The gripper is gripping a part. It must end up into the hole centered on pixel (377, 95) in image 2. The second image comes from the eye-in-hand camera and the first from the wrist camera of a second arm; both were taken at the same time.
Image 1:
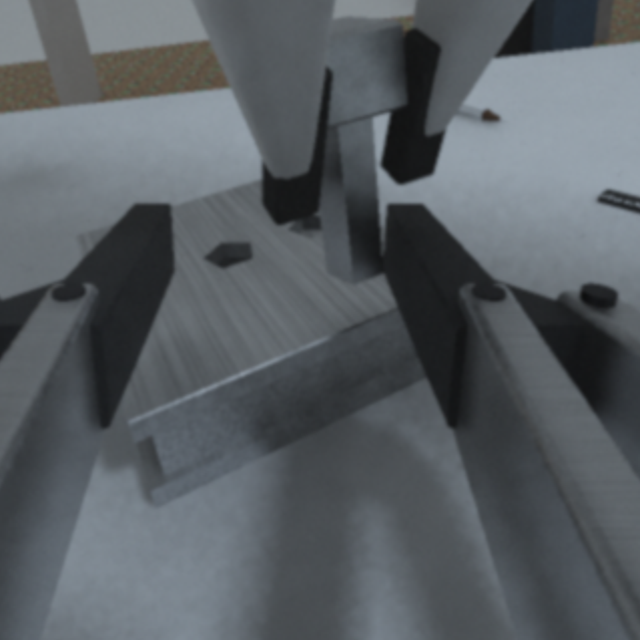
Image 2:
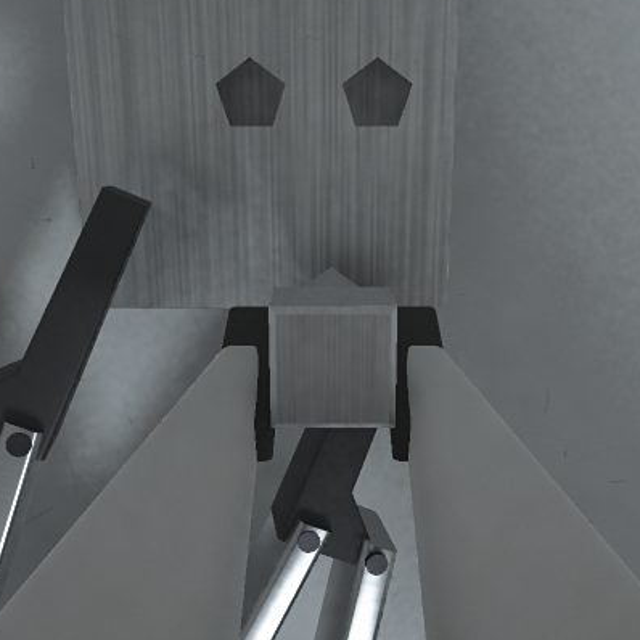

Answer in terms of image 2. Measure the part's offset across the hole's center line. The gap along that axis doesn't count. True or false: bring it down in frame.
False

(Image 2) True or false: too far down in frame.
True

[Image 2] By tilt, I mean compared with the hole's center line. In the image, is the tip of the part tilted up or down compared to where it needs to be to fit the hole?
down

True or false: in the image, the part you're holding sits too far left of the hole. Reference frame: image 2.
True

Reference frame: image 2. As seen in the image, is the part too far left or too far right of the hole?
Too far left

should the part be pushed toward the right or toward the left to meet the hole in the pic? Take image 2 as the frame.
toward the right
